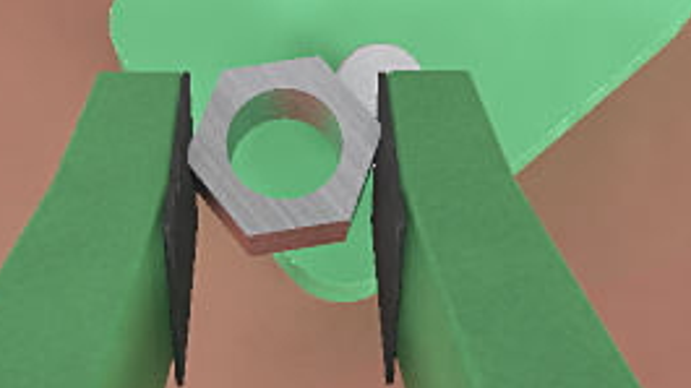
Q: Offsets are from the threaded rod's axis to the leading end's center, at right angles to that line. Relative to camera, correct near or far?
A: Far
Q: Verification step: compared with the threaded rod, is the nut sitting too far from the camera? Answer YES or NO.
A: NO
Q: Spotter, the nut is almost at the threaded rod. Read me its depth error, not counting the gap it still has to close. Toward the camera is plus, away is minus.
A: +15.0 mm
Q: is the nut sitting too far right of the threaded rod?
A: no
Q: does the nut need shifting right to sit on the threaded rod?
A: yes
